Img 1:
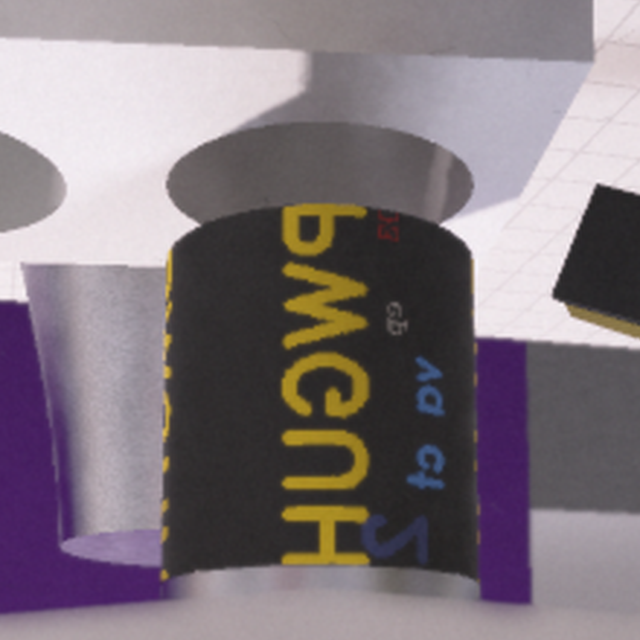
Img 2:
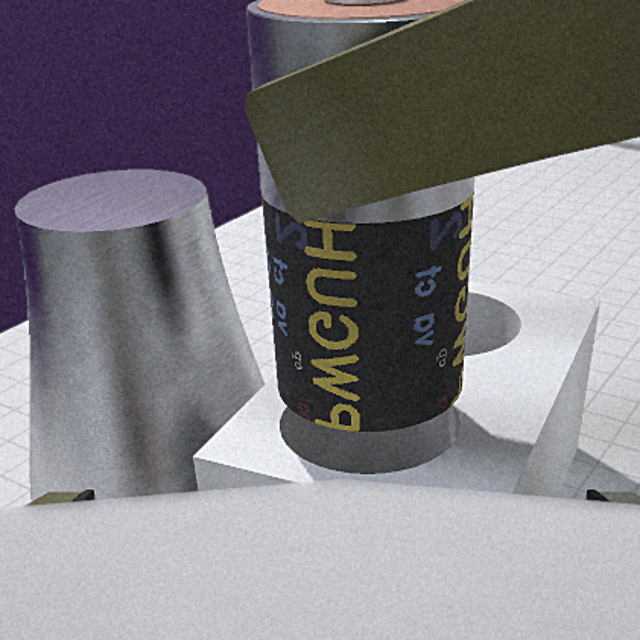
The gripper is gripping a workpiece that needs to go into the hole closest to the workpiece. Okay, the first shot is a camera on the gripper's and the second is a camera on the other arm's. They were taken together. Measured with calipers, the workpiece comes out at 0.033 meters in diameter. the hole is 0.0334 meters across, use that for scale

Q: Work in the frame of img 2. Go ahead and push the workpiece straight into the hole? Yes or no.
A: Yes. It's lined up and straight, so slide it straight in.
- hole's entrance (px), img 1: [319, 191]
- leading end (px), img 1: [319, 262]
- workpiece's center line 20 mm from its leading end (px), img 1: [319, 443]
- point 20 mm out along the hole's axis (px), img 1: [319, 369]
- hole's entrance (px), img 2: [369, 420]
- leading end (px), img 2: [369, 382]
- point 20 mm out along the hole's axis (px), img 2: [368, 322]
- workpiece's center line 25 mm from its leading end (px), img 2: [368, 249]
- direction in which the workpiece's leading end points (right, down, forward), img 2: [0.03, 0.82, 0.58]
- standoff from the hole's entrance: 8.1 mm
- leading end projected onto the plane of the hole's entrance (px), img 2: [370, 420]
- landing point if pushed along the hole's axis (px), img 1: [319, 191]

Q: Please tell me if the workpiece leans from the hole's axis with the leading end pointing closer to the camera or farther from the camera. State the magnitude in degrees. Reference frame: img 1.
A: 0°
